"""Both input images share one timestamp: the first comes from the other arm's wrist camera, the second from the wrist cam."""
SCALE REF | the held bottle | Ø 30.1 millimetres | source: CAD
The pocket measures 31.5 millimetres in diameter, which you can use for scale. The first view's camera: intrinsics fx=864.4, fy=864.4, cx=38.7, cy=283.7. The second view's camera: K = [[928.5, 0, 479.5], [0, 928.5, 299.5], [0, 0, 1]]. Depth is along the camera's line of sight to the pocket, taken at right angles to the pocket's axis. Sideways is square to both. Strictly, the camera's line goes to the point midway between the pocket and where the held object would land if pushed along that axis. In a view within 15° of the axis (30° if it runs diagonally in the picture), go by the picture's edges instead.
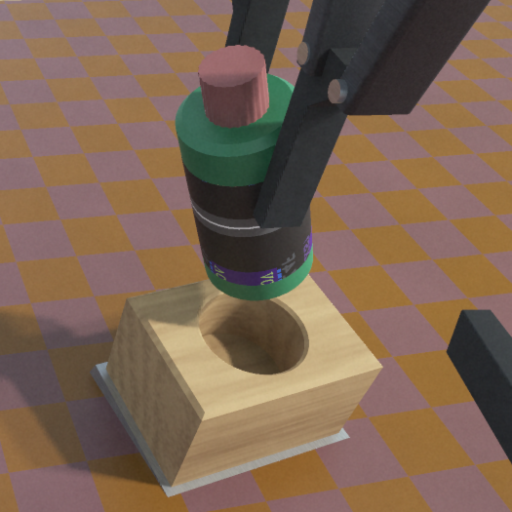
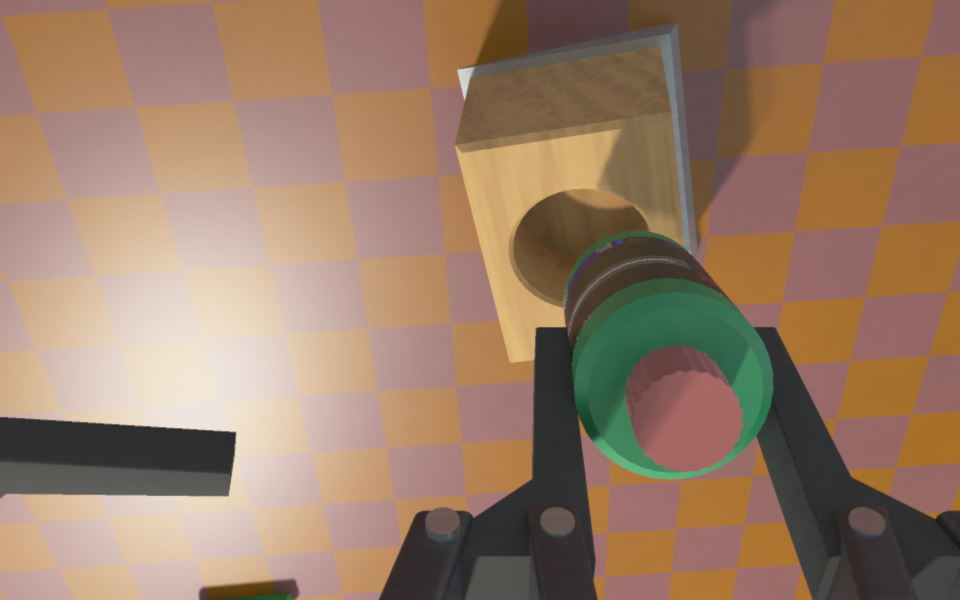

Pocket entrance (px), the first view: (252, 329)
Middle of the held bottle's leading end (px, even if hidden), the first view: (258, 263)
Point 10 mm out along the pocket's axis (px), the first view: (263, 306)
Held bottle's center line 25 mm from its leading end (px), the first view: (250, 203)
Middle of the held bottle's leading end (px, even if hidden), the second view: (634, 299)
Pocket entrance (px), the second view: (582, 251)
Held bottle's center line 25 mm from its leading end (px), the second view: (648, 331)
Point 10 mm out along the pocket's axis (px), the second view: (582, 277)
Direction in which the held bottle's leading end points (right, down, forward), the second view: [0.06, -0.24, 0.97]
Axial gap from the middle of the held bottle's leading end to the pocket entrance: 16.5 mm
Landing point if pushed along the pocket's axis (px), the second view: (630, 255)
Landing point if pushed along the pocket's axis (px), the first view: (241, 301)

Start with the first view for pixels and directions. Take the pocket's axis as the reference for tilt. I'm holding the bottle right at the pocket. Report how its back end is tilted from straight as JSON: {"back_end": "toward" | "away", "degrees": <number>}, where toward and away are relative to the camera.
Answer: {"back_end": "toward", "degrees": 13}

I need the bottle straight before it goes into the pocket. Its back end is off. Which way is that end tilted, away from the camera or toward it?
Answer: Toward the camera.

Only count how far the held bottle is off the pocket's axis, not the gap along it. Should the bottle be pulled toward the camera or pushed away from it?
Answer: pulled

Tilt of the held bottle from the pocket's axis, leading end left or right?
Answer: Right

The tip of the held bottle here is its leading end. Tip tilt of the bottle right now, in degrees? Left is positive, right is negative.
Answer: -19°
